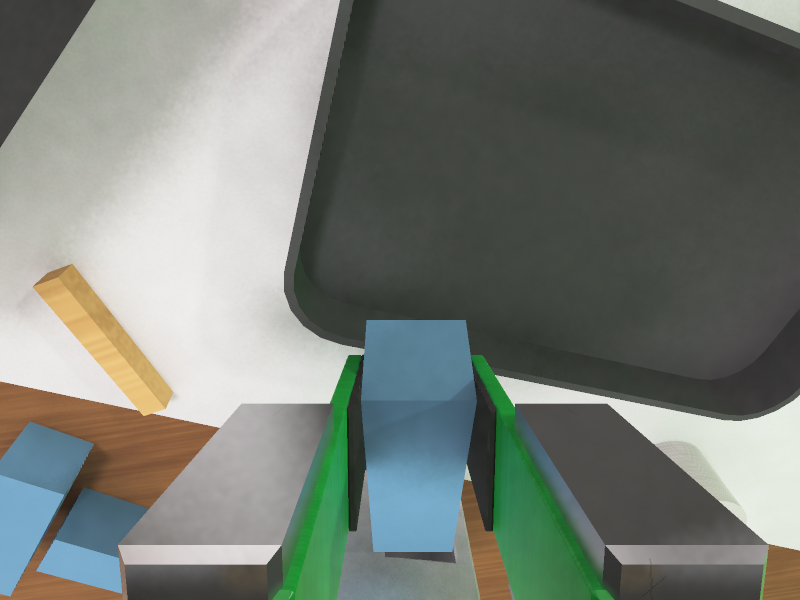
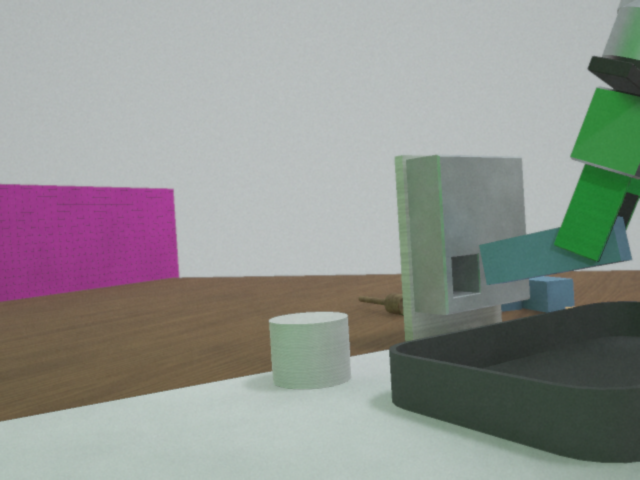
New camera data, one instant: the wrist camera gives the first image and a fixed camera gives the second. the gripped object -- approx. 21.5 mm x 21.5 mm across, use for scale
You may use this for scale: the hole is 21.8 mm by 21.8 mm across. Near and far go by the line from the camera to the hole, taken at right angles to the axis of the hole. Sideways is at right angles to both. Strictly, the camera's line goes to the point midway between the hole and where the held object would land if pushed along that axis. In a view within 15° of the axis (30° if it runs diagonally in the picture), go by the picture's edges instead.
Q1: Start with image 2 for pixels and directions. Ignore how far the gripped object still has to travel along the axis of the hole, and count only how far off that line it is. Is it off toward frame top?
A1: Yes

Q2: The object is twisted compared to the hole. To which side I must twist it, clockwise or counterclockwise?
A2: Counterclockwise

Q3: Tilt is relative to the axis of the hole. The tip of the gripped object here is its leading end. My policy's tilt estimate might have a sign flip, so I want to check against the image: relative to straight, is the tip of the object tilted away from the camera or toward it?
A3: The tip is tilted toward the camera.

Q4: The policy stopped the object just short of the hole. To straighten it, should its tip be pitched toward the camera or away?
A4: Its tip should be pitched away from the camera.

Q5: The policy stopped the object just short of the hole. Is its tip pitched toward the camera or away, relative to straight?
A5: Its tip is pitched toward the camera.

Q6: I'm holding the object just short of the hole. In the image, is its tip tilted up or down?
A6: Down

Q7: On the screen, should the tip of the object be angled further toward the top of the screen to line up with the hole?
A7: Yes

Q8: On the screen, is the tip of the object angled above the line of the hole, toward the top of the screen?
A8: No

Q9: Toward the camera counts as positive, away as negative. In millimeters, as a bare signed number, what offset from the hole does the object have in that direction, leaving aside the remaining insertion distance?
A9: -5.2

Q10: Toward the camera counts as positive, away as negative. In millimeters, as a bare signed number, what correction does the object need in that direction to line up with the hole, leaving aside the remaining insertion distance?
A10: 5.2
